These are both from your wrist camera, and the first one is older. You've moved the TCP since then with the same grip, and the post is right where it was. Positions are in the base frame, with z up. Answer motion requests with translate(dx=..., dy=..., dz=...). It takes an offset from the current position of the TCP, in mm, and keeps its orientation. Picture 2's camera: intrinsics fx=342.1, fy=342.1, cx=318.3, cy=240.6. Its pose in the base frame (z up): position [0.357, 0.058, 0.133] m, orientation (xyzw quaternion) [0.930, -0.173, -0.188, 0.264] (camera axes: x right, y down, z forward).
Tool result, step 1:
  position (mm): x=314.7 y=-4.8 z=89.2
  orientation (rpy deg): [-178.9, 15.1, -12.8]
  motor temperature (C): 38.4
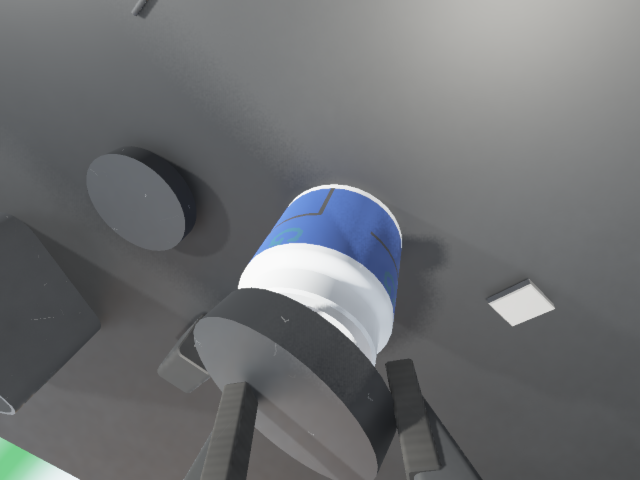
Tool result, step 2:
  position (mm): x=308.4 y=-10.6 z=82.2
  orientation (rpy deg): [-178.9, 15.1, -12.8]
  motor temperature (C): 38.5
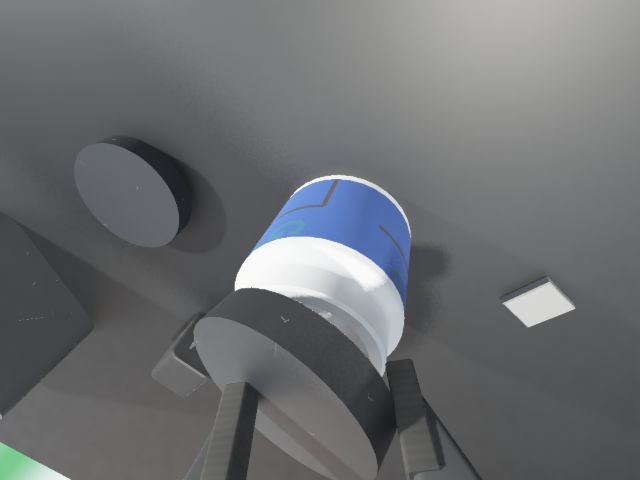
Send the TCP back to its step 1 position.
translate(dx=6.3, dy=5.8, dz=7.0)

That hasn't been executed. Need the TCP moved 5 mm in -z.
translate(dx=0.0, dy=0.0, dz=-5.0)

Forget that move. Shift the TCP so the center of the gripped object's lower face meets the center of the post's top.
translate(dx=-6.4, dy=-5.1, dz=-11.3)
